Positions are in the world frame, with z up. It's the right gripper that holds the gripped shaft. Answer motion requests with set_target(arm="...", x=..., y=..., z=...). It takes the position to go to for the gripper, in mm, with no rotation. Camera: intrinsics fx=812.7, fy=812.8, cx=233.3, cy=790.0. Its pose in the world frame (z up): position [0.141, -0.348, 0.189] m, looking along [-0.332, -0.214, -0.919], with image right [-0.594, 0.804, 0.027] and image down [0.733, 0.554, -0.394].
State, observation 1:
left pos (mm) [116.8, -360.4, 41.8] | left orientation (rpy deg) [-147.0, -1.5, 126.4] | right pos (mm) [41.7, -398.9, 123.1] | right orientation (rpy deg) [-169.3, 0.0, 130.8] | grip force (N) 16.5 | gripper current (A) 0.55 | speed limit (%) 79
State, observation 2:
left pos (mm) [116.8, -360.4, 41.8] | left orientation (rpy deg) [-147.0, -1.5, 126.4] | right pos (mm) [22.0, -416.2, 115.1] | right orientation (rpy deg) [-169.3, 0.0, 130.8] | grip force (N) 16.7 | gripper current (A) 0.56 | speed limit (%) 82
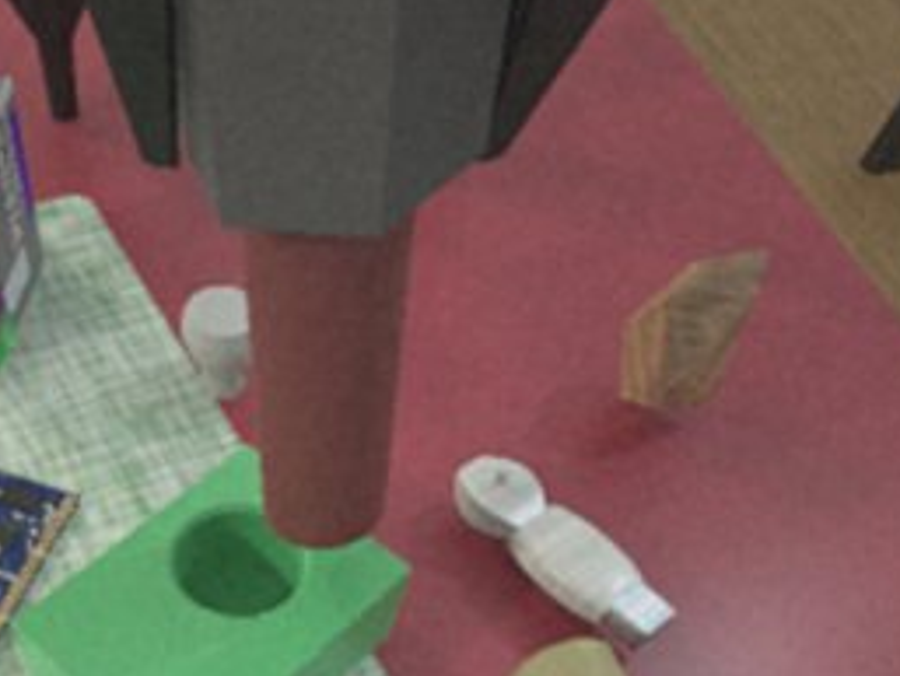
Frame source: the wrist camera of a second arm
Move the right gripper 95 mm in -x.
set_target(arm="right", x=-73.0, y=-416.2, z=115.1)

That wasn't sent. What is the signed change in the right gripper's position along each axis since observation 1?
[-19.7, -17.3, -8.0]

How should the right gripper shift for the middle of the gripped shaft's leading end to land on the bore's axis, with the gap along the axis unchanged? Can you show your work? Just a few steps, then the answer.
Now at [22.0, -416.2, 115.1]
Move by [16.0, -11.8, 0.0]
x: 22.0 + 16.0 = 38.0
y: -416.2 - 11.8 = -428.0
z: 115.1 + 0.0 = 115.1
Answer: set_target(arm="right", x=38.0, y=-428.0, z=115.1)
